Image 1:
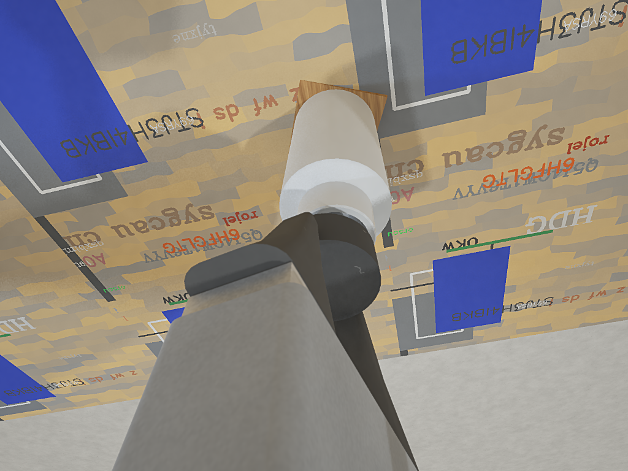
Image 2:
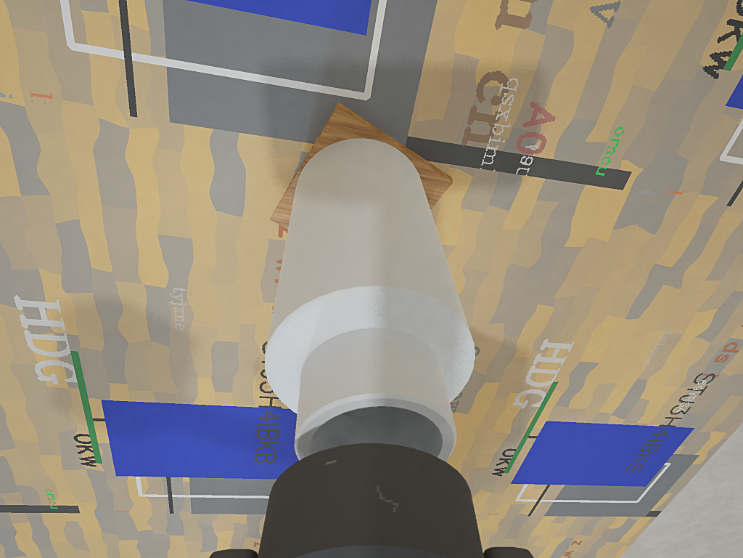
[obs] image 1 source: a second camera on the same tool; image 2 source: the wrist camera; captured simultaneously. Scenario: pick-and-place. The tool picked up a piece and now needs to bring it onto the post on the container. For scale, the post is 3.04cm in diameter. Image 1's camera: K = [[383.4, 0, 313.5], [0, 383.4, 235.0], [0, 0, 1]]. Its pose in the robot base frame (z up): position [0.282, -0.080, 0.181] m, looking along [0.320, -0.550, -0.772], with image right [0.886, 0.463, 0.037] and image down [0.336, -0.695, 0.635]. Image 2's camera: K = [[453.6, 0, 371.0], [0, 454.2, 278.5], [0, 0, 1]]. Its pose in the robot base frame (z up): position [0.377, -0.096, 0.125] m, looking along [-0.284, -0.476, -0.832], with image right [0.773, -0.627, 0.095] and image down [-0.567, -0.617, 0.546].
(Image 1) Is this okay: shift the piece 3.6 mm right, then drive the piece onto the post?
Not yet. Tilt the piece's tail end 2 deg left and 4 deg to the far side, pivoting on its leading end. Then make that move, and slide it straight on.
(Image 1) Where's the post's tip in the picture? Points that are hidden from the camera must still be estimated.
(335, 239)
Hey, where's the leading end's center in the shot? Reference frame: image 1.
(325, 255)
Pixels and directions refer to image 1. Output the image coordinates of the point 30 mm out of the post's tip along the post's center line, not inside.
(335, 300)
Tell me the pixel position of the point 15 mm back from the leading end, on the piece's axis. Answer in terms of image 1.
(326, 283)
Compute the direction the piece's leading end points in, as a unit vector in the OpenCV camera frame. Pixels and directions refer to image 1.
[0.00, -0.57, 0.82]
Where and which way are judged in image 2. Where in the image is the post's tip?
(376, 448)
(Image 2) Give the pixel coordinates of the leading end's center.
(370, 505)
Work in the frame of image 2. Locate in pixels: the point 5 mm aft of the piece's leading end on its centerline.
(370, 535)
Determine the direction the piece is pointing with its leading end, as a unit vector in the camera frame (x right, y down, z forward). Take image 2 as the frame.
[-0.01, -0.55, 0.83]
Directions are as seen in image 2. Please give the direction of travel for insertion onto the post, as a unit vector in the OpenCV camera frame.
[-0.05, -0.60, 0.80]
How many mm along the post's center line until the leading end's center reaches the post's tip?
9.0 mm
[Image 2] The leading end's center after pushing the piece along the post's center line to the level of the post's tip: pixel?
(368, 458)
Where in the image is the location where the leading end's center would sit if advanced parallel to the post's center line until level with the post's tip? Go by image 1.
(325, 239)
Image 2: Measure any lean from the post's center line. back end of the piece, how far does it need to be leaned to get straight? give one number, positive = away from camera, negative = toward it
+4°
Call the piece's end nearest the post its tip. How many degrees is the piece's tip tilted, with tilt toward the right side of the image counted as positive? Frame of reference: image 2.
2°
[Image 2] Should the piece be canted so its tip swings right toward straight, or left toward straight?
Left
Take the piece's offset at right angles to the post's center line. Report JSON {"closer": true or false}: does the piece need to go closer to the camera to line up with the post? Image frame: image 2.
{"closer": true}
